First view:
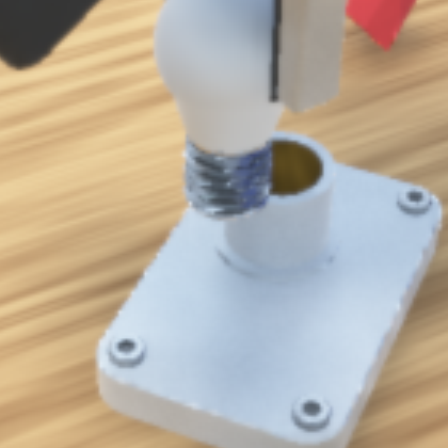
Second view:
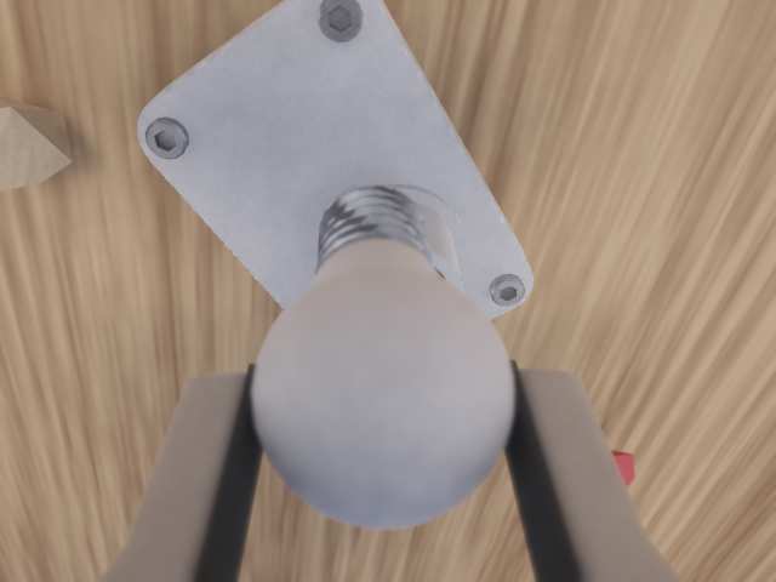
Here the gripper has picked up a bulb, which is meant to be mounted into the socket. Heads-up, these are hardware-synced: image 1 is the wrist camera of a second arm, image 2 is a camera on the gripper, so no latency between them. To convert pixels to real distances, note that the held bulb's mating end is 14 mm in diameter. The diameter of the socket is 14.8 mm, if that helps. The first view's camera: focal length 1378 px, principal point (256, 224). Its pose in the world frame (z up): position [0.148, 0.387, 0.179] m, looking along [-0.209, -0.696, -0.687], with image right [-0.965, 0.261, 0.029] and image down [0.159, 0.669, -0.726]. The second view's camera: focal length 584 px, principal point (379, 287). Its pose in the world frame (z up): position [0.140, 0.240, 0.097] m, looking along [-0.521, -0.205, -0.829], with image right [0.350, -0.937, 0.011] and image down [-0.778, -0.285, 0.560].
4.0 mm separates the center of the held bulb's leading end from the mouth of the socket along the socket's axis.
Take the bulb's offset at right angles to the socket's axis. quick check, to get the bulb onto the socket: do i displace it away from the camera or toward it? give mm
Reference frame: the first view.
away from the camera, 12 mm
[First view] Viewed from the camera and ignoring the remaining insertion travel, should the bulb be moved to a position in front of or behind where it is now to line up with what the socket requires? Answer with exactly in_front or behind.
behind
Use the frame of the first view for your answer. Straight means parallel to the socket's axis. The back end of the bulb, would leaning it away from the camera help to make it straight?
No
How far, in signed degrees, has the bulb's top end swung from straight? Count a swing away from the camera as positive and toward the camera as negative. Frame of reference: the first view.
+3°
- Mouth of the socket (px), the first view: (280, 166)
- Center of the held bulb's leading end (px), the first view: (226, 195)
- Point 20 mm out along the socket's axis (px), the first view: (285, 72)
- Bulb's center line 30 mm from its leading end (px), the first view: (232, 38)
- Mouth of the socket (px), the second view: (401, 300)
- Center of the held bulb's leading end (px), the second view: (371, 229)
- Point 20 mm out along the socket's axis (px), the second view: (408, 394)
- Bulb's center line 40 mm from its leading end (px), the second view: (390, 498)
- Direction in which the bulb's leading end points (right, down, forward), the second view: [-0.05, -0.59, 0.81]
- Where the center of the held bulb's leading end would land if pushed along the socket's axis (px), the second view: (371, 215)
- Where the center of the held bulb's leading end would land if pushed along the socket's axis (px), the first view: (226, 213)
